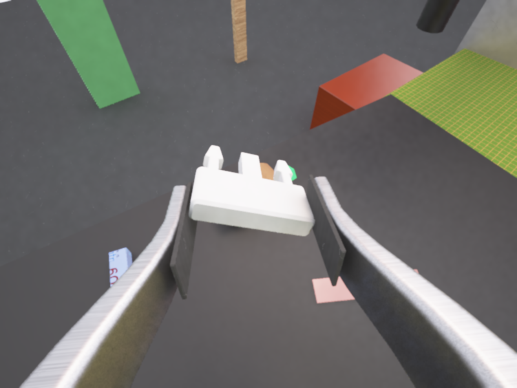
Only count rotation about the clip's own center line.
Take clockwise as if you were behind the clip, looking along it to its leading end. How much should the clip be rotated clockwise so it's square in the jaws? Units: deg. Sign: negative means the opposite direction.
-17
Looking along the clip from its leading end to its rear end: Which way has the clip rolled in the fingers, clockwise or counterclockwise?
Counterclockwise
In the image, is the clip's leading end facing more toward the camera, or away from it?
Away
